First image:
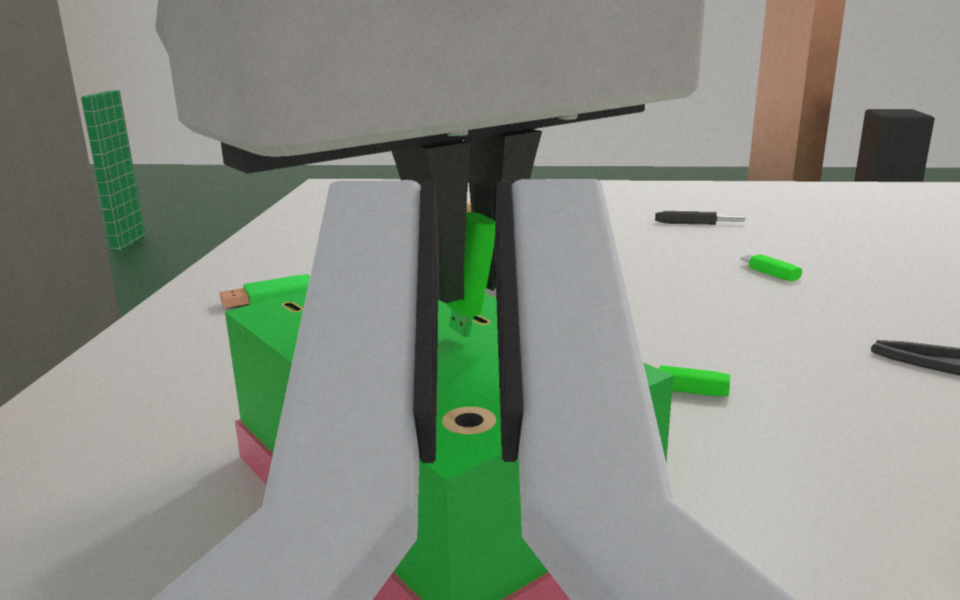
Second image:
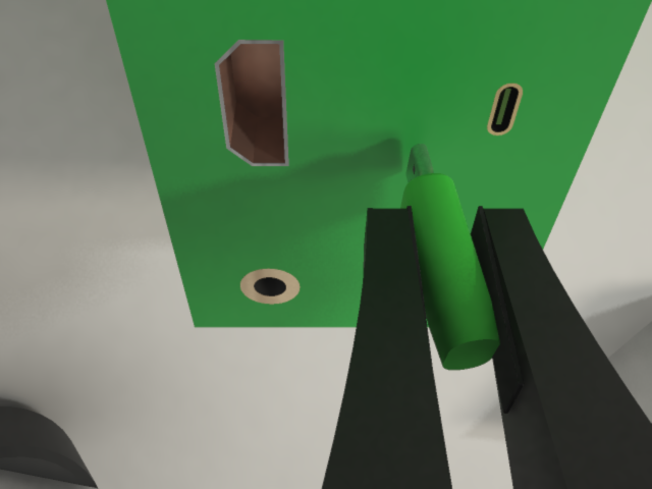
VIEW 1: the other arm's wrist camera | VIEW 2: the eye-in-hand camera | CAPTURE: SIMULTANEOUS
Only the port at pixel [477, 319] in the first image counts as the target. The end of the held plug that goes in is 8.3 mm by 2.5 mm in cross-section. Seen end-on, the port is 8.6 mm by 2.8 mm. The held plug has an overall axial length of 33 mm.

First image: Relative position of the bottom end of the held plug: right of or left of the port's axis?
Left
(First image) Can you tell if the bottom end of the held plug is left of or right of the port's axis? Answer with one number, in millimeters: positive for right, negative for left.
-5.4
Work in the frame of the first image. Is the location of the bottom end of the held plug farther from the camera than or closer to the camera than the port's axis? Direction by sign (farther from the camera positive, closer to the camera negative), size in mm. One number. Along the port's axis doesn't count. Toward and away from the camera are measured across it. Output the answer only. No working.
-14.0
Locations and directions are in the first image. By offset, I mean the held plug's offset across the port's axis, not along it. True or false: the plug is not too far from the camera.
True
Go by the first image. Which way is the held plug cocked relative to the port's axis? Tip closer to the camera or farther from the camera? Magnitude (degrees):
1° farther
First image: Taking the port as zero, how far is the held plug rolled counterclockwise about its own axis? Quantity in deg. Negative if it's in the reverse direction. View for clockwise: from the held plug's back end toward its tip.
0
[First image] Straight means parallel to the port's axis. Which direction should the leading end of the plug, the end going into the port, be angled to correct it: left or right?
right
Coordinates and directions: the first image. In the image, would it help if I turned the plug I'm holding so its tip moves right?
Yes
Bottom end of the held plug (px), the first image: (459, 331)
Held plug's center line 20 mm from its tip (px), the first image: (470, 264)
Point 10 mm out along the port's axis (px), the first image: (476, 287)
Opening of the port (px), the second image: (504, 110)
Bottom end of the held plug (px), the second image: (415, 160)
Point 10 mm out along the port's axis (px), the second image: (518, 154)
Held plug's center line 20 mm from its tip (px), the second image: (446, 268)
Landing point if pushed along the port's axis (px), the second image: (414, 149)
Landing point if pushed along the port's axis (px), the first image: (459, 339)
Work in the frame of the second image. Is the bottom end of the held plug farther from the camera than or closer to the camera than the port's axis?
Farther
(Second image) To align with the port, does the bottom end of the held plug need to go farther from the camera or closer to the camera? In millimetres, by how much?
3.4 mm closer
